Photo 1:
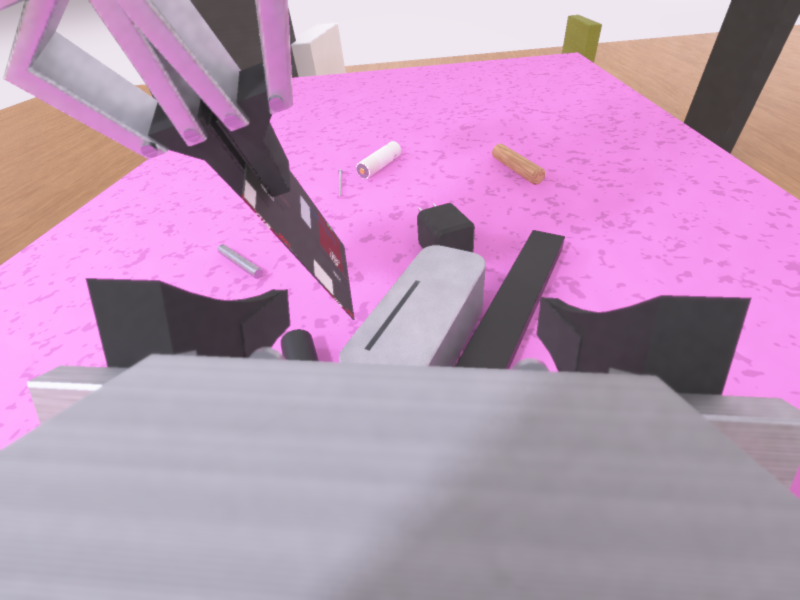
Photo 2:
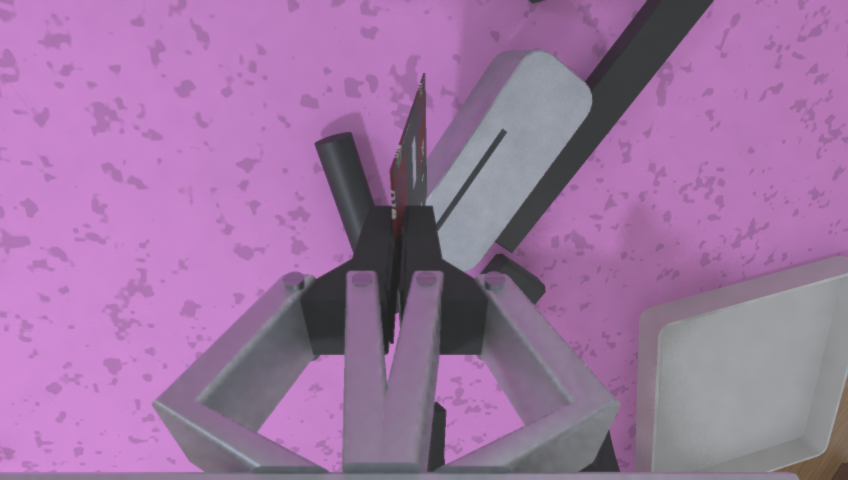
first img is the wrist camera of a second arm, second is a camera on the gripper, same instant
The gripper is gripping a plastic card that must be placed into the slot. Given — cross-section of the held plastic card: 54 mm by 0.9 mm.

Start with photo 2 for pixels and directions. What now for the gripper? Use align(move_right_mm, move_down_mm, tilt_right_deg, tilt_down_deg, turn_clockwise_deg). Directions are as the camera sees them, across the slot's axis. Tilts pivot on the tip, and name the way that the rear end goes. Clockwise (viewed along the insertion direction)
align(22.7, 21.9, 16, -12, 36)
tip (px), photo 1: [348, 280]
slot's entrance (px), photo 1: [394, 312]
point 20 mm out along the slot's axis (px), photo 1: [390, 282]
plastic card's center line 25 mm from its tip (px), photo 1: [326, 252]
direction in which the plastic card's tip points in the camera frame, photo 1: [0.33, 0.51, 0.79]
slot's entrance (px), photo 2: [469, 181]
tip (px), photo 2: [425, 138]
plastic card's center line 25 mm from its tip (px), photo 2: [419, 164]
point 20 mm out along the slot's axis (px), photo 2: [482, 193]
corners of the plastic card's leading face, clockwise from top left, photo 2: [423, 76], [425, 76], [427, 192], [425, 191]
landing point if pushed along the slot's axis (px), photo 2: [421, 135]
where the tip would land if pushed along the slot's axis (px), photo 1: [351, 291]
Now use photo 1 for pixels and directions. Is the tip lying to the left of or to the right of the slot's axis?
left
